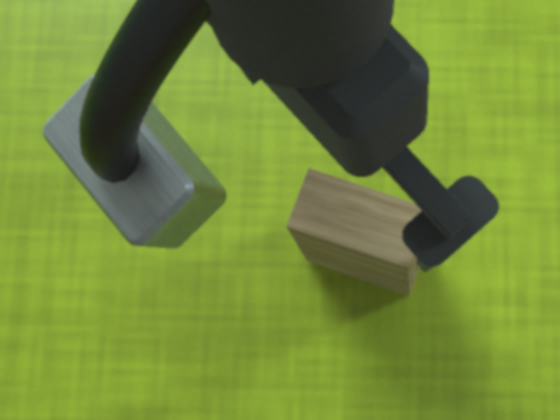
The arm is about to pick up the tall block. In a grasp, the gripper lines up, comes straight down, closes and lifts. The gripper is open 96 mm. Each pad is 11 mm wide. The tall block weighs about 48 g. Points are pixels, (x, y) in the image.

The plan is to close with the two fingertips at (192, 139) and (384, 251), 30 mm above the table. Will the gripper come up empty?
Yes
